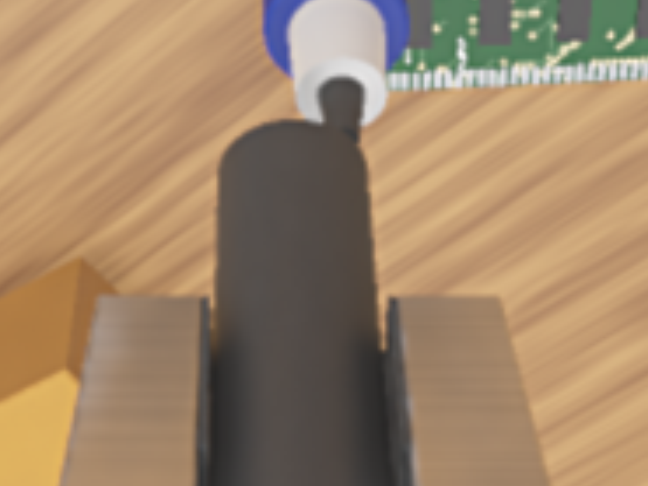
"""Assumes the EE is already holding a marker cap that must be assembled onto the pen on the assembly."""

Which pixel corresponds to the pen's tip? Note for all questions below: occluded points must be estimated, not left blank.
[344, 140]

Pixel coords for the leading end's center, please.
[292, 172]

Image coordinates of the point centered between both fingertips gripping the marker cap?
[297, 362]

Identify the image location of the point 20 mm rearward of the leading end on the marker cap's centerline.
[296, 320]

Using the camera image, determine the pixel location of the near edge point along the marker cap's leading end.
[289, 116]

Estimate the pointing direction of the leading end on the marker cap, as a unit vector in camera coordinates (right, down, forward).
[0.00, -0.67, 0.74]

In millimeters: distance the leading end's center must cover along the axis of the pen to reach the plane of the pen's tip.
3.1 mm

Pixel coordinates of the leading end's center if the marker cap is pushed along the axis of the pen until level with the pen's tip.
[292, 154]

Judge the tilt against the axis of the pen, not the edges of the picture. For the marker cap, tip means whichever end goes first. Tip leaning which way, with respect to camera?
Toward the camera.

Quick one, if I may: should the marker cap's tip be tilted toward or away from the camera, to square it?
Away

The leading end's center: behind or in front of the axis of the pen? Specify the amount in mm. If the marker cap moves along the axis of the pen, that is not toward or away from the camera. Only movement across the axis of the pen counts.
1.5 mm behind

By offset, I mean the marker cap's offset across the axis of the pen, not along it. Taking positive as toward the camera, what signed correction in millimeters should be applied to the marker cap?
+1.5 mm
